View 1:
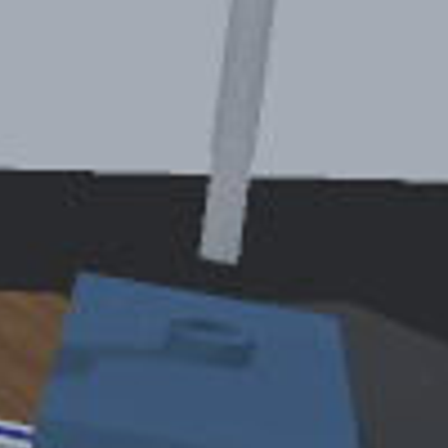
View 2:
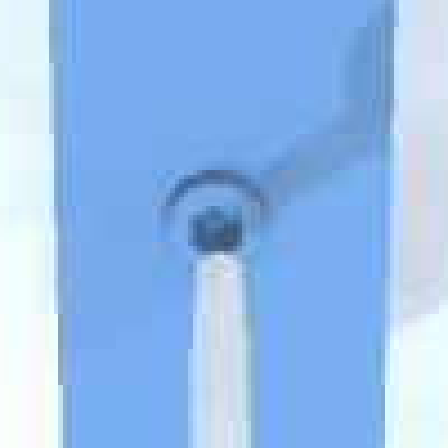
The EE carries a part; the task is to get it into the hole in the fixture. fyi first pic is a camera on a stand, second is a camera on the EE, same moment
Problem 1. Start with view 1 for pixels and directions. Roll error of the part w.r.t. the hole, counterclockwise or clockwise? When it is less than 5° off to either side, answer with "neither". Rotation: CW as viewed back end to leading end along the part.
neither
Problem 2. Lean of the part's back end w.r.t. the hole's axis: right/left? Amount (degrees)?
0°
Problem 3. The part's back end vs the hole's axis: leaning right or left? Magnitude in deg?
0°
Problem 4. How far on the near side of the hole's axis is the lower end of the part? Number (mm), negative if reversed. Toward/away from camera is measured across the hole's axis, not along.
0
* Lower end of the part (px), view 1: (218, 258)
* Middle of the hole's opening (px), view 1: (212, 327)
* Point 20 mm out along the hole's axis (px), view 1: (240, 122)
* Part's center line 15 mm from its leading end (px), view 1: (239, 105)
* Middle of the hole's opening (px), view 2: (215, 232)
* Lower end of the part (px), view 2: (219, 273)
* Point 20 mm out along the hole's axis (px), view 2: (215, 360)
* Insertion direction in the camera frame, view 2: [0.00, -0.35, 0.94]
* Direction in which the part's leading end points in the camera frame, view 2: [0.00, -0.35, 0.94]
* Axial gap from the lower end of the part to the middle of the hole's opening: 7 mm
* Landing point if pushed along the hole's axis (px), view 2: (219, 233)
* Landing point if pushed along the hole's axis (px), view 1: (209, 326)
